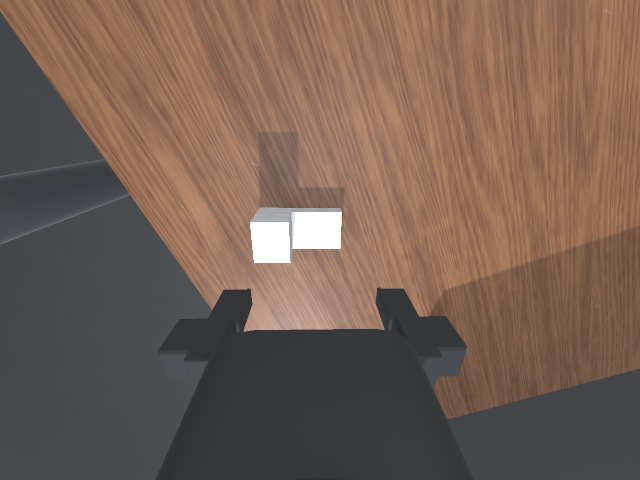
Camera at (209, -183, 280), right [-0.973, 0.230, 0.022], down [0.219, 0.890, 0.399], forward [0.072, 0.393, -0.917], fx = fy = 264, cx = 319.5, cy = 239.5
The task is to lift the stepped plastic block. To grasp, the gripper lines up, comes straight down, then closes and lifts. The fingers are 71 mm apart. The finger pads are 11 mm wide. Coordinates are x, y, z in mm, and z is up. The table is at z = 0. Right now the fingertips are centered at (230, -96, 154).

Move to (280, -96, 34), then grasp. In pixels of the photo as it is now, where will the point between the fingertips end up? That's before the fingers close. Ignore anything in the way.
(265, 234)

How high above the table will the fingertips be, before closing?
34 mm

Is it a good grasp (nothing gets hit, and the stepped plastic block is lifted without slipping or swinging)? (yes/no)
yes

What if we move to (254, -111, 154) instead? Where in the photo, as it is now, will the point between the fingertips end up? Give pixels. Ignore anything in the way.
(266, 282)

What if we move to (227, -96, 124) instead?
(318, 268)
